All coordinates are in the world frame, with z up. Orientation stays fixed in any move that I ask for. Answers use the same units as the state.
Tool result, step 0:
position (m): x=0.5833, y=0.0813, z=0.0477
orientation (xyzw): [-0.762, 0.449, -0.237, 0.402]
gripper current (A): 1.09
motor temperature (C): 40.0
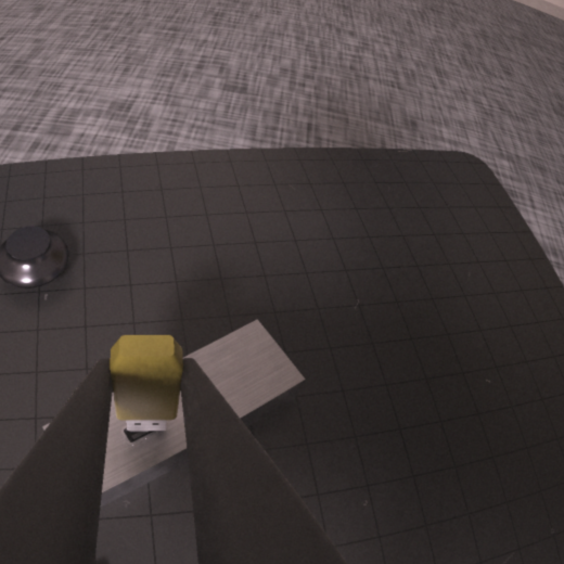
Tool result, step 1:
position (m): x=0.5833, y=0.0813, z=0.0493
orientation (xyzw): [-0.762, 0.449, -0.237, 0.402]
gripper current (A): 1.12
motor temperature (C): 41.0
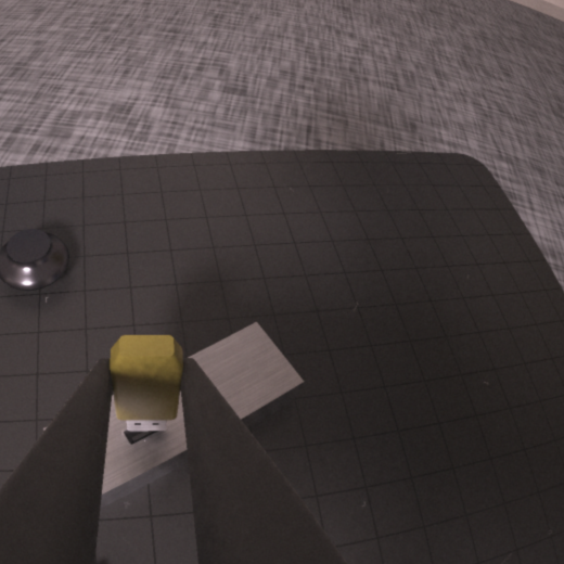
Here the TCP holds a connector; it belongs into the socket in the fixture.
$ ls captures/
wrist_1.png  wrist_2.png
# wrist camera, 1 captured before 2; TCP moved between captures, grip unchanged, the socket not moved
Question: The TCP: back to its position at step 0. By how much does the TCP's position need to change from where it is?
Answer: x=0.0000, y=0.0000, z=-0.0016
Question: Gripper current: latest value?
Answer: 1.12 A
